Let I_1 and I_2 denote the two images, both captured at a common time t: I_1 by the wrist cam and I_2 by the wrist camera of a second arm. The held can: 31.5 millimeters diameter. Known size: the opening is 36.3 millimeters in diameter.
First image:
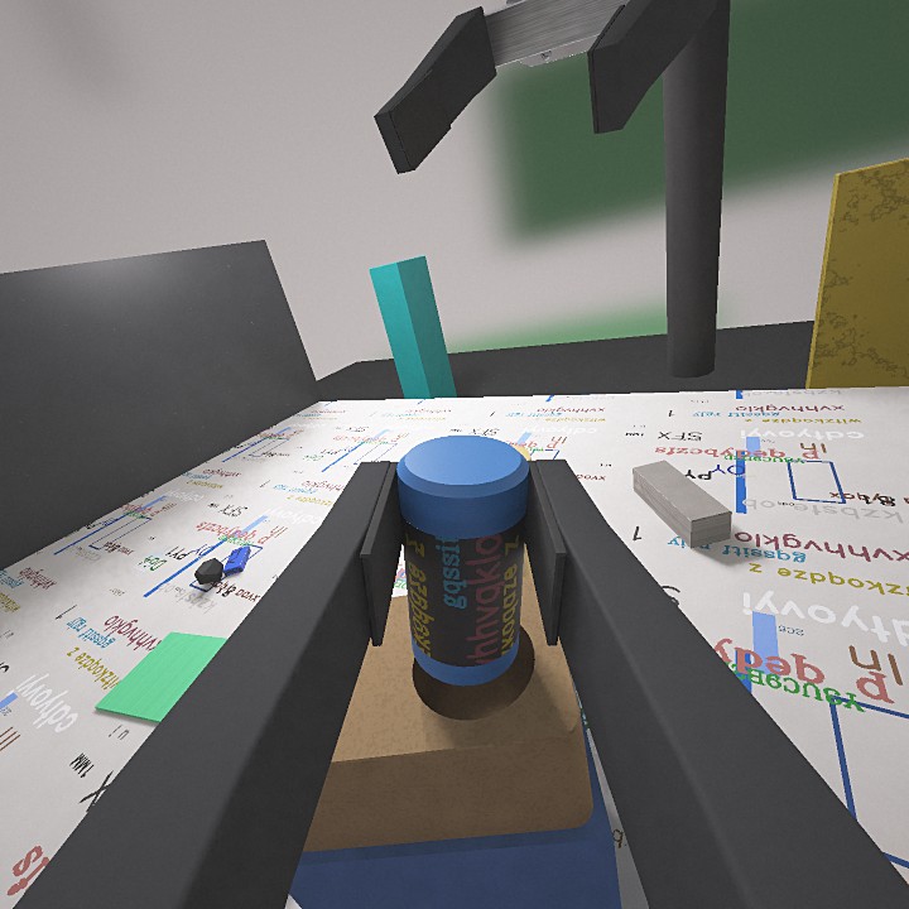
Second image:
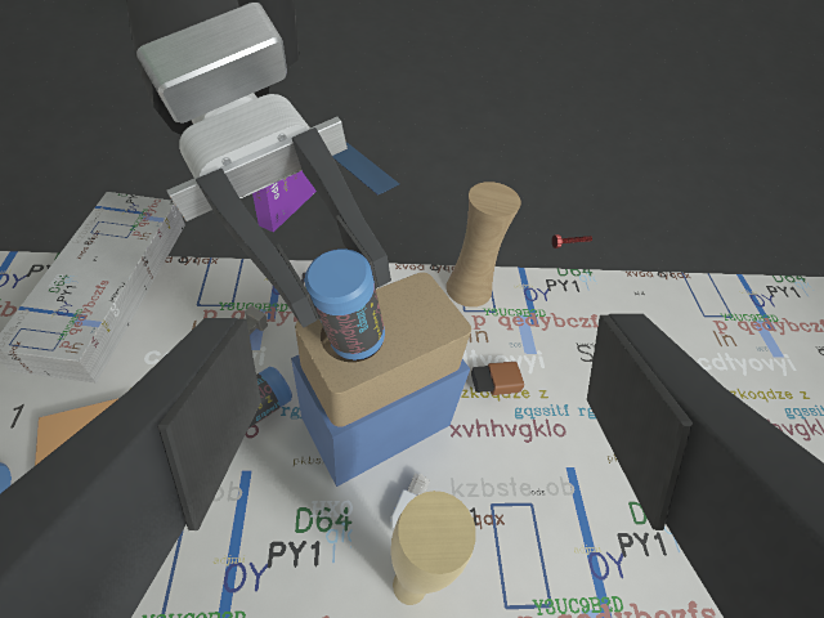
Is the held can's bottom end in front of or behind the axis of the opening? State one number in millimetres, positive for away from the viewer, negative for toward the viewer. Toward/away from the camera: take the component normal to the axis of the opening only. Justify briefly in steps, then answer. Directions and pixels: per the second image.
The second image: leading end at [357, 336], opening at [352, 335]
The first image: leading end at [465, 642], opening at [472, 658]
Let g be the gap along the axis, d the offset away from the second image's camera, and s the offset to the right in the second image
s ≈ 3.1 mm
In the second image it looks -0.4 mm out along the axis: 0.57 g + 0.82 d - 0.01 s = -0.4
In the first image it looks 4.8 mm out along the axis: 0.64 g - 0.58 d + 0.49 s = 4.8
Solving: g = 2.9 mm, d = -2.5 mm
Final answer: -2.5

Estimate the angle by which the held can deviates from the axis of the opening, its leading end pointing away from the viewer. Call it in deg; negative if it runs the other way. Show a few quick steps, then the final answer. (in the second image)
If it were straight, the held can would be seen about 35° from end-on
It's seen about 30° from end-on
Its back end leans 35 - 30 = 5° toward the viewer, so its leading end points away from the viewer
Final answer: 5

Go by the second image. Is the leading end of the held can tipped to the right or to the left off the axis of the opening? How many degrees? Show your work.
Leading end at [357, 336]
50 mm back along its center line: [341, 286]
If it were straight, that would be at [358, 277]
The difference has a component of 17.1 px to the left
At about 2.07 px/mm, that's 17.1 / 2.07 = 8.3 mm
Its back end leans asin(8.3 / 50) = 10° that way, so its leading end points to the right
Final answer: Right, 10°
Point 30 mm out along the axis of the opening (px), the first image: [450, 580]
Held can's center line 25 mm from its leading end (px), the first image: [464, 576]
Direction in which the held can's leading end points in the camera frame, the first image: [0.02, 0.91, 0.42]
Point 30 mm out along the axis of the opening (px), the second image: [352, 302]
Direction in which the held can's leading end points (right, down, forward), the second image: [0.06, 0.53, 0.85]
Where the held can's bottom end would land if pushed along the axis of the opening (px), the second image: [357, 339]
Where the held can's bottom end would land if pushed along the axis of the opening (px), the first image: [466, 648]

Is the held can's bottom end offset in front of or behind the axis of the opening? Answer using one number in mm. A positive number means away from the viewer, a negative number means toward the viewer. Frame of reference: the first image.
3.9

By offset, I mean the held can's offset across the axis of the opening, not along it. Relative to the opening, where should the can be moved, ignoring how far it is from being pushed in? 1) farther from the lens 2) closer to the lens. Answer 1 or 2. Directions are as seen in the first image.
2
